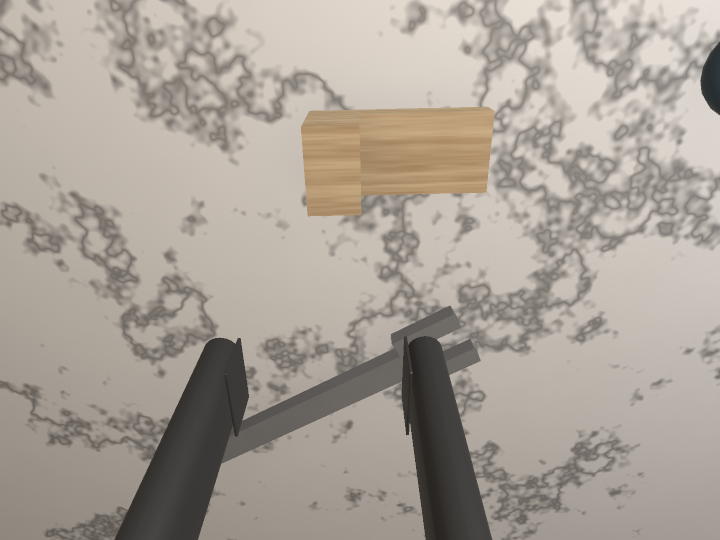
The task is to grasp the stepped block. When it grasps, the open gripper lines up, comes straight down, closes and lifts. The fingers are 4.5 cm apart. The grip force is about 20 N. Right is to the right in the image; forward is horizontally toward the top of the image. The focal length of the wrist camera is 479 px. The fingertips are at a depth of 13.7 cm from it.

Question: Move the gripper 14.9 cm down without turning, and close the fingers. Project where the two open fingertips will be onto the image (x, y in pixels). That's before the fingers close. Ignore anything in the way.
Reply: (299, 197) and (379, 196)

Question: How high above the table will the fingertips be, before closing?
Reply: 1.7 cm

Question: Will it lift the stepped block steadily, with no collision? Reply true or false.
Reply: true

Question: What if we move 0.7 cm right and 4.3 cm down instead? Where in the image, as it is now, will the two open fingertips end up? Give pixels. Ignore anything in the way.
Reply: (288, 292) and (411, 291)

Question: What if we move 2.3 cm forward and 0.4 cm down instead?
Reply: (238, 291) and (404, 289)
